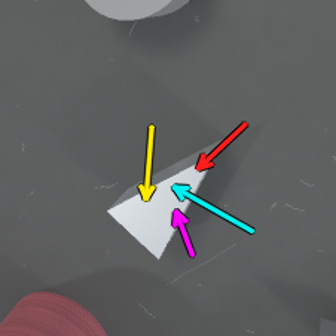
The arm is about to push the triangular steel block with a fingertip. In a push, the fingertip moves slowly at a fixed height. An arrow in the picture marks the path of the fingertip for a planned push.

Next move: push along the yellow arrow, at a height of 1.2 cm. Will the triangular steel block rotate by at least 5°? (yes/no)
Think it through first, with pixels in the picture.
The push goes from (151, 127) to (146, 198).
In the picture, it goes mostly down.
The center of mass is at (166, 198).
The push's line passes left of the center of mass.
Pushing down, left of the center of mass, turns it counterclockwise.
Answer: yes
